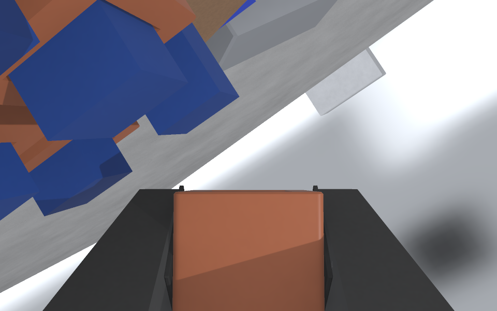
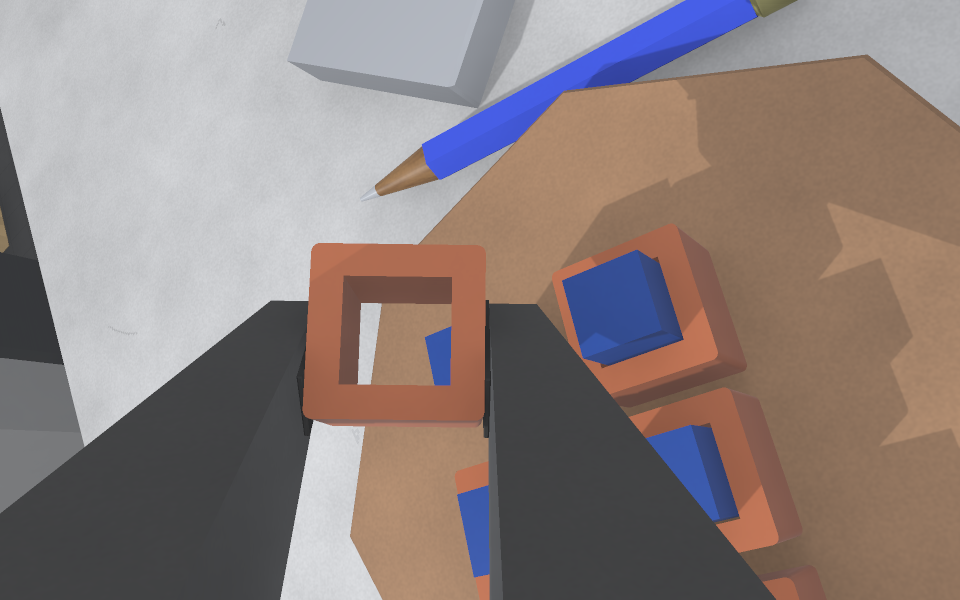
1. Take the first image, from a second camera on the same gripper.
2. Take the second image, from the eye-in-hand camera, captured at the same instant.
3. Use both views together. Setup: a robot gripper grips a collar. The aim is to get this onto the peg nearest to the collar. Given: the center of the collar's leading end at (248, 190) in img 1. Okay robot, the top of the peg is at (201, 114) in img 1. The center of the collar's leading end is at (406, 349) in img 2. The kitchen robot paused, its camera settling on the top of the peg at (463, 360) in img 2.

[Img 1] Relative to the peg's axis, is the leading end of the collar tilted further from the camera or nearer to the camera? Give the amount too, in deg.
0.5 degrees nearer

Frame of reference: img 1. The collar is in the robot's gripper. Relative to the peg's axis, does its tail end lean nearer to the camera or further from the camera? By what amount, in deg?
0.5 degrees further

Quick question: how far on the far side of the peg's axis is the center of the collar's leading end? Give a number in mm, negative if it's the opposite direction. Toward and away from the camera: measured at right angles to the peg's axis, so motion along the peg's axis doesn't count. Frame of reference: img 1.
-0.2

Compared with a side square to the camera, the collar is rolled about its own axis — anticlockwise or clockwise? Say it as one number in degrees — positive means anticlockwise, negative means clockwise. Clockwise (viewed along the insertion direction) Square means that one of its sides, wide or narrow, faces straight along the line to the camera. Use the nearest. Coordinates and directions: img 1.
0.0

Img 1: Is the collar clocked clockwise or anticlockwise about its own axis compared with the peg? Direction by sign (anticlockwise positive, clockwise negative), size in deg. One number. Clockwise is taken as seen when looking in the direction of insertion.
-15.1

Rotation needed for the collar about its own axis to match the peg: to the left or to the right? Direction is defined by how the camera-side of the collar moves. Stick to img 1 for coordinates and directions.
left

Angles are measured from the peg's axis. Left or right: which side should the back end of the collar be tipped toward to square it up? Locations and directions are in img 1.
Right

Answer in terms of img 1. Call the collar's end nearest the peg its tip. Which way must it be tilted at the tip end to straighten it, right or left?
left
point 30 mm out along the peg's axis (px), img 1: (292, 258)
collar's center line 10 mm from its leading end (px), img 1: (248, 248)
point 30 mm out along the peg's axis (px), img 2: (342, 335)
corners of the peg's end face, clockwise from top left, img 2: (424, 337), (487, 311), (504, 386), (439, 409)
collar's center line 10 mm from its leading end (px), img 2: (401, 339)
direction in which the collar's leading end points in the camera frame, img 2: [-0.02, 0.20, 0.98]
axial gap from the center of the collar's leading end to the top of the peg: 15.9 mm
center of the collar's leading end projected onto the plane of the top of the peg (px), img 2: (464, 361)
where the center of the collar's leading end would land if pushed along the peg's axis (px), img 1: (200, 115)

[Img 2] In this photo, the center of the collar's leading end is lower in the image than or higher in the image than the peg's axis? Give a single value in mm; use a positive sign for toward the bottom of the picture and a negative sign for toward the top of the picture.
0.1
